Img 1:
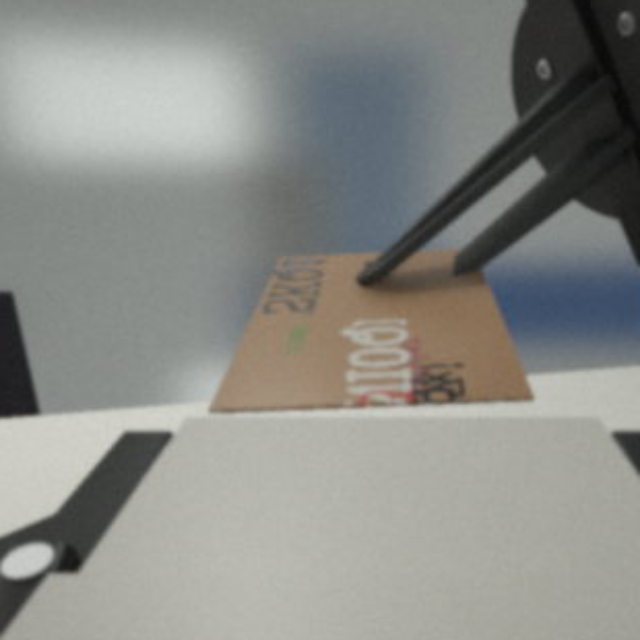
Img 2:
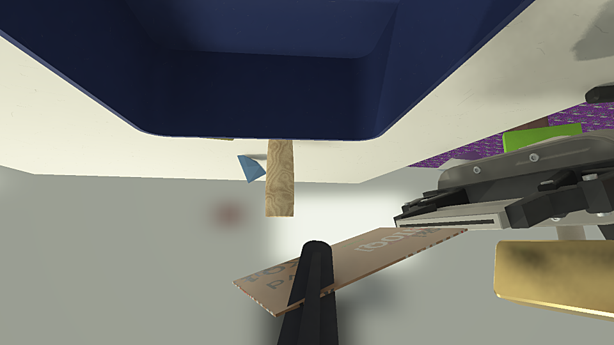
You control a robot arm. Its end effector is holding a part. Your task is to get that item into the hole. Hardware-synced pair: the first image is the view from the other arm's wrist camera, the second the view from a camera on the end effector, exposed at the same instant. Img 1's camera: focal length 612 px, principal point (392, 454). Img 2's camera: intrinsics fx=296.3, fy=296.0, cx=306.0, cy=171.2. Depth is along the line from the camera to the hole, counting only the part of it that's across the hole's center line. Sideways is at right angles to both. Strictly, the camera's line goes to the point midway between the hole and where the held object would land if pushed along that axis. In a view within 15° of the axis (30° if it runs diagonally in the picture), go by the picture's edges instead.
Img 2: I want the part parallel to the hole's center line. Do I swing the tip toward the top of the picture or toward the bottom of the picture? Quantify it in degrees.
down, 5°
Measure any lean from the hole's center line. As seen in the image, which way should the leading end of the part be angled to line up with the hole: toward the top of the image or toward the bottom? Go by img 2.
bottom
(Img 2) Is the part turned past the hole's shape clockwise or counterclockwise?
clockwise
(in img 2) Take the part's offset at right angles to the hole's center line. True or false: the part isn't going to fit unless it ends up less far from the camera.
True
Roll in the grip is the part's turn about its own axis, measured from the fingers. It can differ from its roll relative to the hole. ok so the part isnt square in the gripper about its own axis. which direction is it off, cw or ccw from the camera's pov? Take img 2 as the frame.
ccw
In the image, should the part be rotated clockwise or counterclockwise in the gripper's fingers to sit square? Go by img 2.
clockwise
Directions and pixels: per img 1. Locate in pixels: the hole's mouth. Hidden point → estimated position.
(392, 437)
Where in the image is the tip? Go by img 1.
(370, 406)
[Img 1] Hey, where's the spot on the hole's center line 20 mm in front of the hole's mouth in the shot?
(392, 385)
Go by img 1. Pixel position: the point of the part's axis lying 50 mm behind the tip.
(375, 299)
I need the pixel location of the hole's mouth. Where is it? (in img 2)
(439, 224)
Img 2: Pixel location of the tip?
(417, 228)
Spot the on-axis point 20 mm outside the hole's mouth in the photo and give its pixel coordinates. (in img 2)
(409, 231)
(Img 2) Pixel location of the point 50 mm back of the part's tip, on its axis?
(332, 262)
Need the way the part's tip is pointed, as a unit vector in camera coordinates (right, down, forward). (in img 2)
[0.87, -0.19, 0.46]
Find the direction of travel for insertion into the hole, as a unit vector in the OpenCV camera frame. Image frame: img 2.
[0.88, -0.09, 0.46]
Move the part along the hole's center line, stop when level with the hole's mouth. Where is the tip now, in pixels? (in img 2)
(433, 224)
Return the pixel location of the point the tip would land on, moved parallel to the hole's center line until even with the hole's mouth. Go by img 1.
(368, 437)
